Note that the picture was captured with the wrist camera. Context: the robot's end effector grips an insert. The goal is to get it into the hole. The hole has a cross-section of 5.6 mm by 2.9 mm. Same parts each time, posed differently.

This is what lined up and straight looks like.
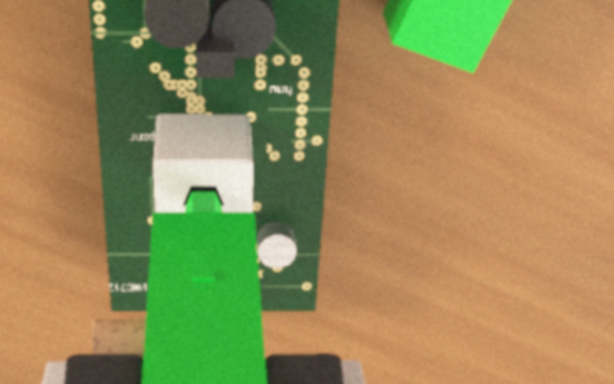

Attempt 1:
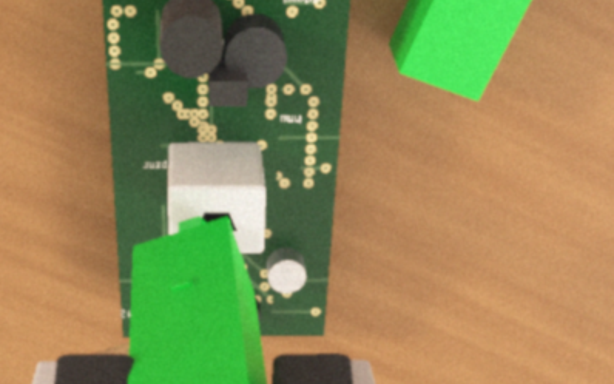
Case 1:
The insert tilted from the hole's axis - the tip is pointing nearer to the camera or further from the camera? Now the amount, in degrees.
4 degrees further
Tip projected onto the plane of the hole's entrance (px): (191, 222)

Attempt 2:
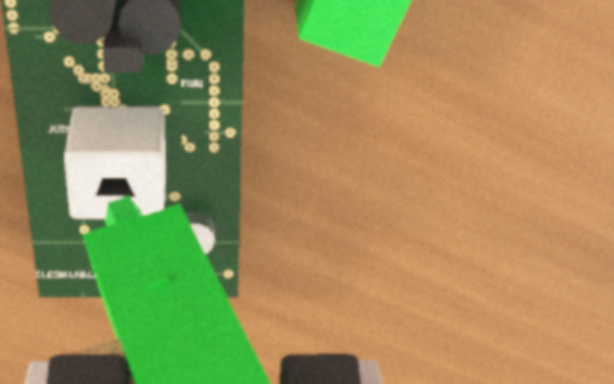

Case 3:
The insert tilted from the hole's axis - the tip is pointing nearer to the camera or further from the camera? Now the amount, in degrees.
4 degrees further
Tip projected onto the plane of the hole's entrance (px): (123, 177)

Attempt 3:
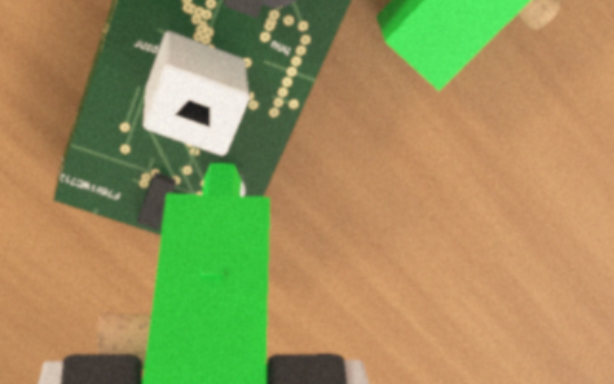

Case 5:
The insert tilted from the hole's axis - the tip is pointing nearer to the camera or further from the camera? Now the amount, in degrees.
9 degrees nearer
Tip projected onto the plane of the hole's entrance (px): (218, 102)

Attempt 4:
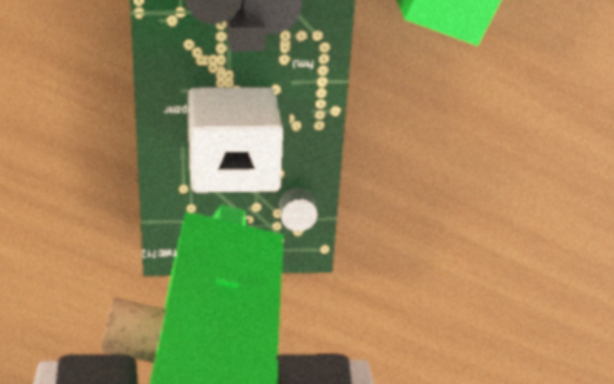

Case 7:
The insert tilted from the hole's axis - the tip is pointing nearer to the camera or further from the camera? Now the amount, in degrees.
4 degrees further
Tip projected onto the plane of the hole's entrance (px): (224, 158)

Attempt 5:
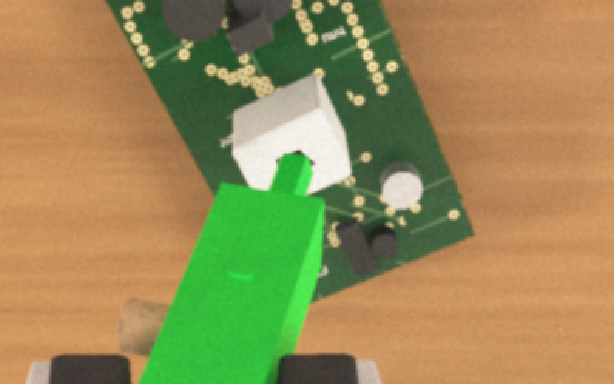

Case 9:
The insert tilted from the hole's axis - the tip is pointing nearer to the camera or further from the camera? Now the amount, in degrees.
14 degrees nearer
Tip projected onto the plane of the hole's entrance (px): (294, 143)

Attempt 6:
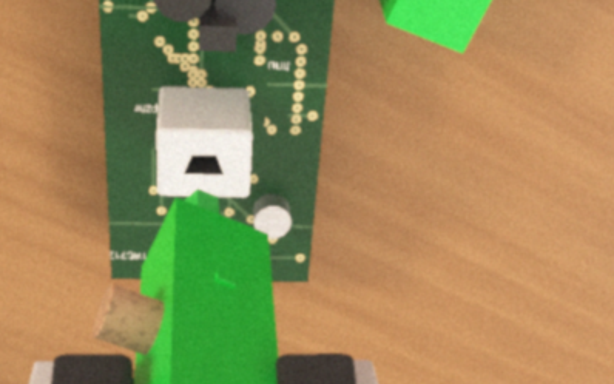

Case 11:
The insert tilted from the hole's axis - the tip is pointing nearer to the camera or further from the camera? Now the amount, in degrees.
0 degrees
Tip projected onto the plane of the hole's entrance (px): (203, 163)

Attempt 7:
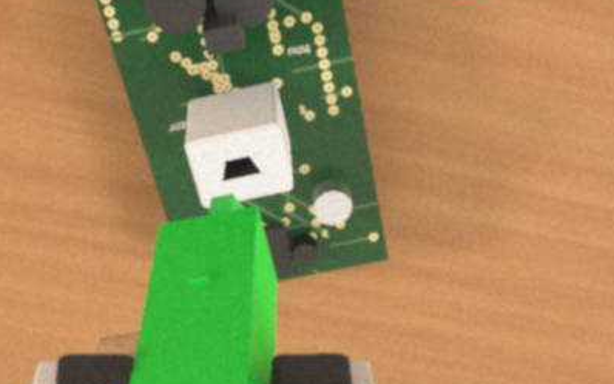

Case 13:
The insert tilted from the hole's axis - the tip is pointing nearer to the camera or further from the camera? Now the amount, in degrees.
0 degrees
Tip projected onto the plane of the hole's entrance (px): (224, 174)
